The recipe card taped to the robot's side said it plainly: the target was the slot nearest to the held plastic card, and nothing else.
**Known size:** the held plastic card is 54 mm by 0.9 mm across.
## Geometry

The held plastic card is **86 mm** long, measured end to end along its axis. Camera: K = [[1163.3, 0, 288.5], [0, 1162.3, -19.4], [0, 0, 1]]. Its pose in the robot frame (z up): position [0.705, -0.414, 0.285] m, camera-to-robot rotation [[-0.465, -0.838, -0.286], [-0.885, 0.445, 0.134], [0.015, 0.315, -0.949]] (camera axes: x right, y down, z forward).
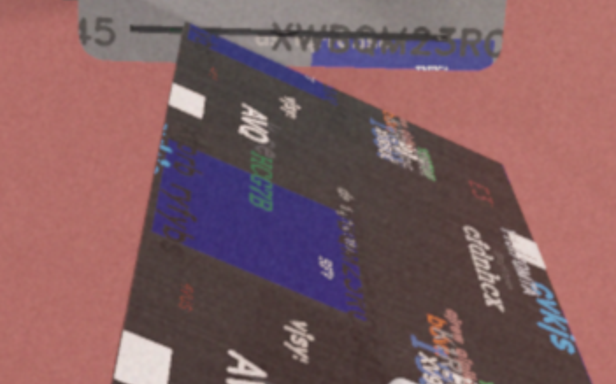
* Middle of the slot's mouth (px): (288, 33)
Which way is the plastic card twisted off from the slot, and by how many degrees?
Clockwise, 24°
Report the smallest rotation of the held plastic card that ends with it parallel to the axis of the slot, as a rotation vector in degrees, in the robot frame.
[0, 0, 0]
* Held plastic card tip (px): (346, 95)
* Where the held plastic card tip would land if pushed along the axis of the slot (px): (337, 36)
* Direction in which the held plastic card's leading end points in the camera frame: [-0.02, -0.32, 0.95]
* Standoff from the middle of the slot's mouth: 25.1 mm
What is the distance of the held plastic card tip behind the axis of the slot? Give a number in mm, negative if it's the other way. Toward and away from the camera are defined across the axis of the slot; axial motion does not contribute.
+1.4
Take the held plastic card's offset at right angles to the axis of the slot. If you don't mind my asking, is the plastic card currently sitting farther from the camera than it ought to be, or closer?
farther
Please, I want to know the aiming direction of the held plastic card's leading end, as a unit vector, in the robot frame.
[0.00, 0.00, -1.00]
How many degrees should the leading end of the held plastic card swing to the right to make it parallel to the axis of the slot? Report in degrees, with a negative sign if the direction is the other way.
0
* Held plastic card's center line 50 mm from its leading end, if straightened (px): (374, 280)
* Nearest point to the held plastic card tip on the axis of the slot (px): (291, 92)
